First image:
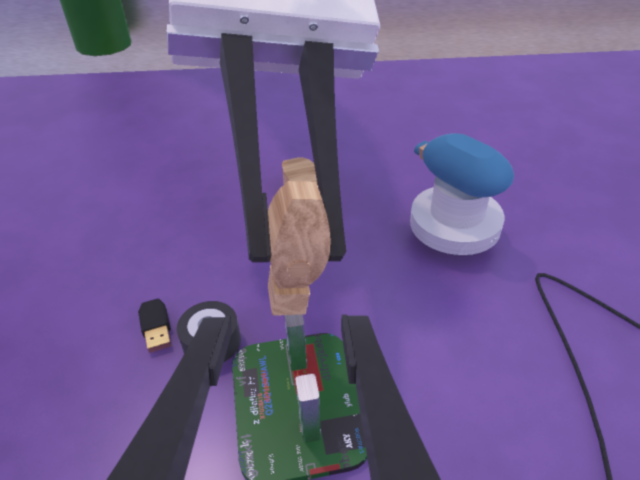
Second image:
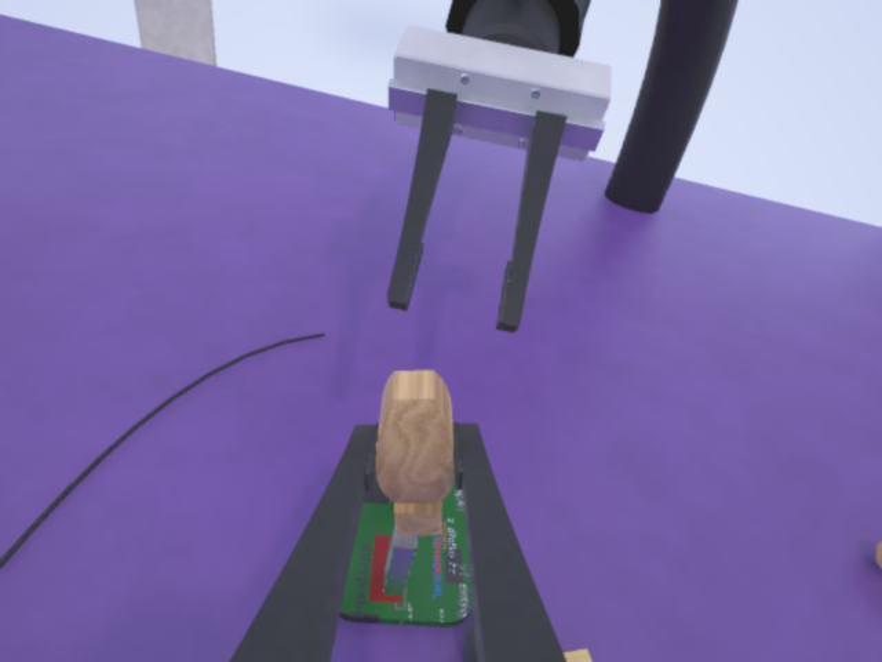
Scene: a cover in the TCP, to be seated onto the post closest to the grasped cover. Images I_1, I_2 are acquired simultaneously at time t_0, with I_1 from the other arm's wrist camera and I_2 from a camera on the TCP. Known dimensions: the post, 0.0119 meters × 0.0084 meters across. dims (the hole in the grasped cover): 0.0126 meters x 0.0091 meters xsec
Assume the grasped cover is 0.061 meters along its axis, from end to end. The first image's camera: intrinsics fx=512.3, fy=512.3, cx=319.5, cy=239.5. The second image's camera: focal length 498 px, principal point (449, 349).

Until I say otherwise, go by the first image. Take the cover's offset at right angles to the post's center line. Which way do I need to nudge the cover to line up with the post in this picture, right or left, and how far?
Right, 2.6 mm
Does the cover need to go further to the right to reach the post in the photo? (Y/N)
Y
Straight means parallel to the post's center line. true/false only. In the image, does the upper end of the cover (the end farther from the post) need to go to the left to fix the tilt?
true
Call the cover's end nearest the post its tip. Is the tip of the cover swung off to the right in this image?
No.
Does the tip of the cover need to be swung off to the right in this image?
Yes.
